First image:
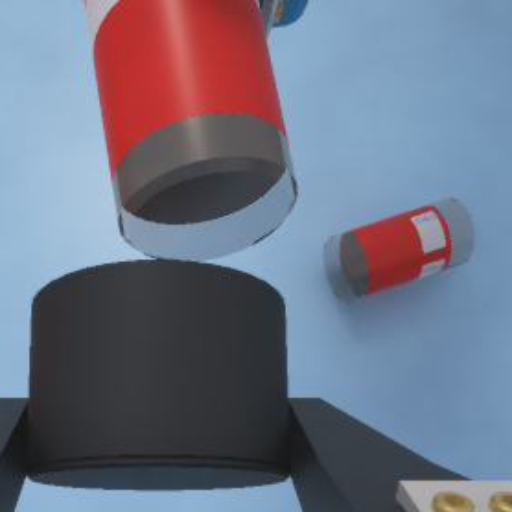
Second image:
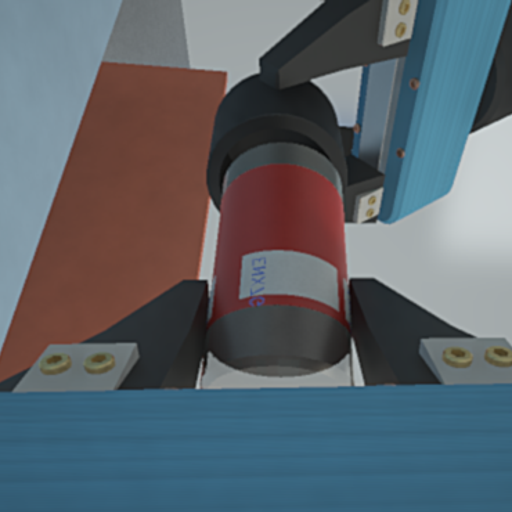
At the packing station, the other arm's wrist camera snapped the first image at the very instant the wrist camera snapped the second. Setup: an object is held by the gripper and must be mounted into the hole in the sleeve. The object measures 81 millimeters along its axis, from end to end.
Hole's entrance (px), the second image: (277, 184)
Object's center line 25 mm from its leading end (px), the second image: (281, 241)

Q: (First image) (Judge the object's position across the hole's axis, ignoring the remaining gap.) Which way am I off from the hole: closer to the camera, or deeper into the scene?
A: Closer to the camera.

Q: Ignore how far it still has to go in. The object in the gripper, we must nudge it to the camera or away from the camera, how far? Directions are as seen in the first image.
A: Away from the camera, 1.5 mm.
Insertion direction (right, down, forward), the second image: [-0.03, -0.77, 0.64]
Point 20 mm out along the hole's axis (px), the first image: (158, 232)
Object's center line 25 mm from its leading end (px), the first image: (191, 128)
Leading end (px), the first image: (208, 222)
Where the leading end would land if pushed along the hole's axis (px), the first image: (210, 310)
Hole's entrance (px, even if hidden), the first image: (158, 313)
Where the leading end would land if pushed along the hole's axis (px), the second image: (281, 157)
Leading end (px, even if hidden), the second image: (282, 189)
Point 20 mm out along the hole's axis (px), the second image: (277, 214)

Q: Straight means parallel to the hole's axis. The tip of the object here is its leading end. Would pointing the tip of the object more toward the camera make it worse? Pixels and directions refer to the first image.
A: Yes

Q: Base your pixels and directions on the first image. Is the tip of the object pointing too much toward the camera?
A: Yes

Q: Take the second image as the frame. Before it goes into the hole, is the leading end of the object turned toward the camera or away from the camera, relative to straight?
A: toward

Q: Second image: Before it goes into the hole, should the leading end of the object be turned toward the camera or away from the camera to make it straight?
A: away
